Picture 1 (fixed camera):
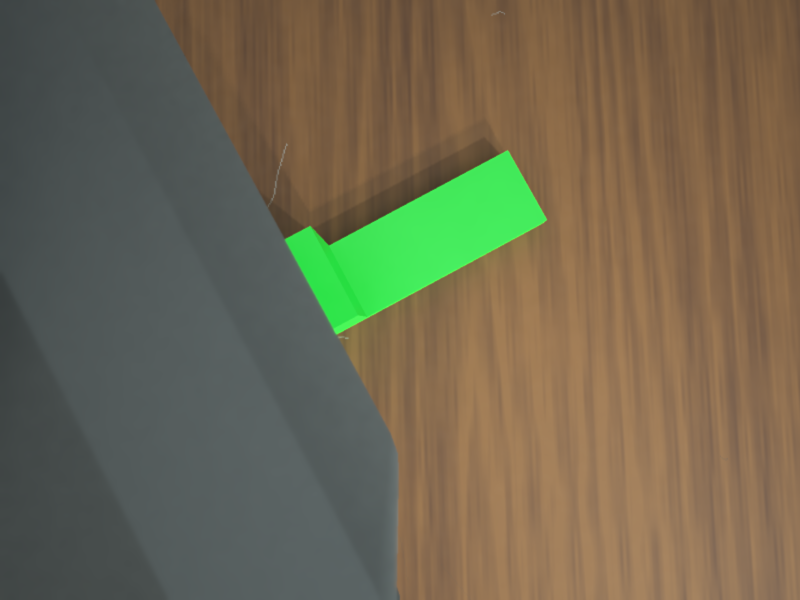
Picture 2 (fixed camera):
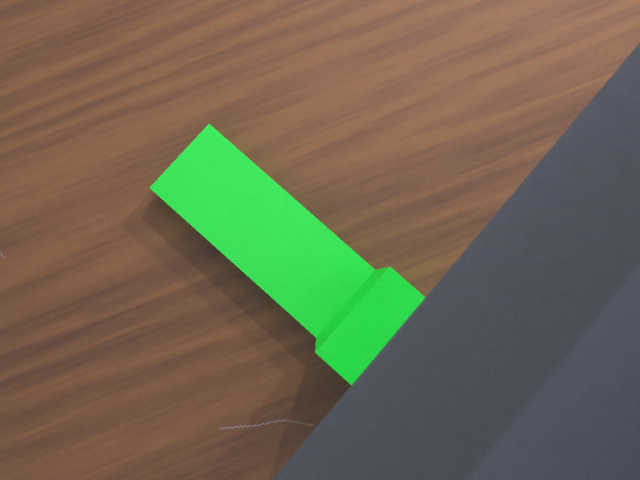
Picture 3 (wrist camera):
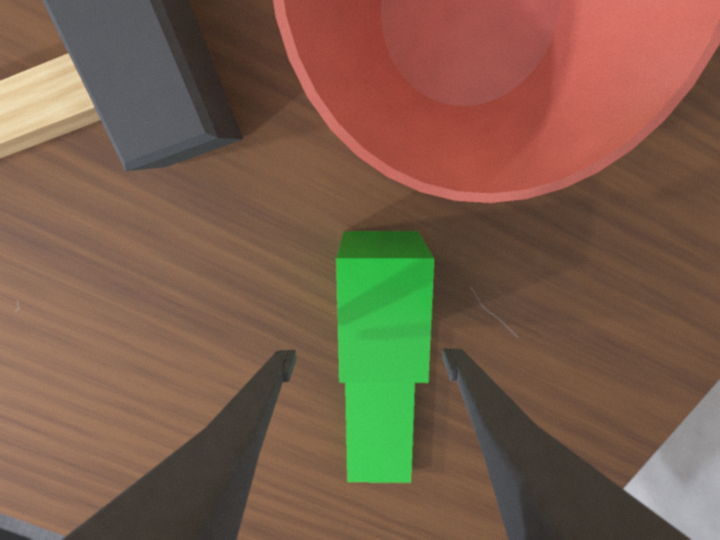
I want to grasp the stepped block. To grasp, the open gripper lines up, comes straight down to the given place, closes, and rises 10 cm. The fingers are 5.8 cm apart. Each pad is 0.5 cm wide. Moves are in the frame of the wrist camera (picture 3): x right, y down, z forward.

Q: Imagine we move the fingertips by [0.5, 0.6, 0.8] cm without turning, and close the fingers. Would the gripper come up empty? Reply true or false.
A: true

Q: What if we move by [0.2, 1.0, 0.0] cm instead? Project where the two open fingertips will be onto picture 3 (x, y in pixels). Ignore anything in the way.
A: [301, 379] and [447, 377]

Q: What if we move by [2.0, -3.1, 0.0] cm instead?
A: [347, 277] and [494, 275]

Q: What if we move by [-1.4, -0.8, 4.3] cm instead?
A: [281, 321] and [396, 319]

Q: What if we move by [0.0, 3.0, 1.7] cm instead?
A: [302, 415] and [434, 414]

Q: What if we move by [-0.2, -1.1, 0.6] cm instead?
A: [294, 323] and [434, 322]

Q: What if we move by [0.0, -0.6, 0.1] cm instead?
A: [296, 337] and [441, 336]

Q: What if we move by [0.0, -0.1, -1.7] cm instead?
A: [288, 363] and [452, 361]
